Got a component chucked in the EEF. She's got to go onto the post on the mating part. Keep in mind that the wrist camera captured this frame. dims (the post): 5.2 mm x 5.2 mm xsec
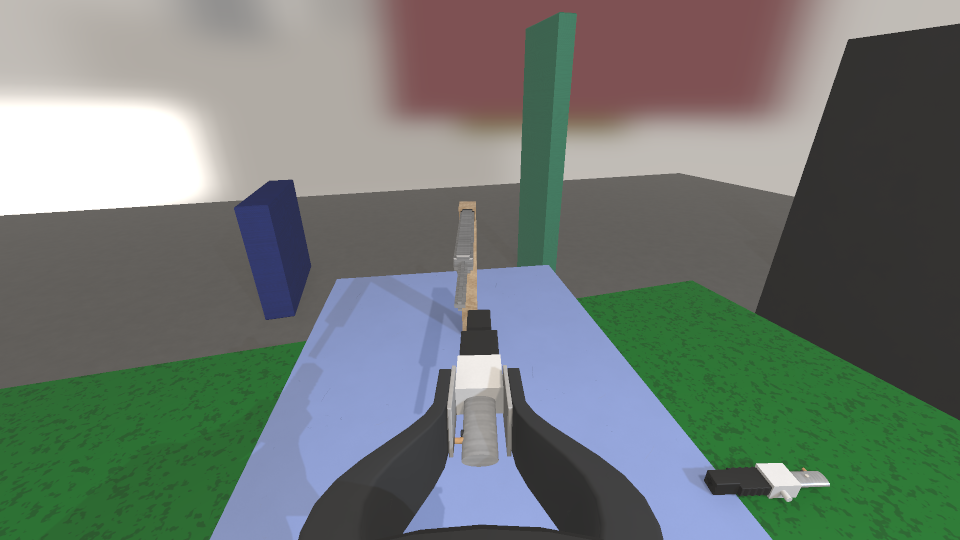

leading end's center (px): (479, 319)
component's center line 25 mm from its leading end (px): (479, 355)
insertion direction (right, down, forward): [-0.02, -0.40, 0.91]
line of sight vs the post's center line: 29.6°
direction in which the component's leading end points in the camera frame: [-0.01, -0.40, 0.91]
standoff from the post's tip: 0.0157 m
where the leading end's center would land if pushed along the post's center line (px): (478, 301)
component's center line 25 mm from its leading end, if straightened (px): (479, 355)
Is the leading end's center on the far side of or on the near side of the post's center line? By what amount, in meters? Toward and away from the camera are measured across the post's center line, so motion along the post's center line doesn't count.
0.0030 m to the near side
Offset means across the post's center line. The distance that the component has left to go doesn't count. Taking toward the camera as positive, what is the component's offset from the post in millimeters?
3.0 mm
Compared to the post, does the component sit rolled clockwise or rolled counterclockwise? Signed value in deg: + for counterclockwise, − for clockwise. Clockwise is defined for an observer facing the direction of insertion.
1.3
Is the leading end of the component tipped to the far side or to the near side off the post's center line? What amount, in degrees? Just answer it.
0.0°
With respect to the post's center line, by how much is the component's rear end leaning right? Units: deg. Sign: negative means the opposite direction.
-0.2
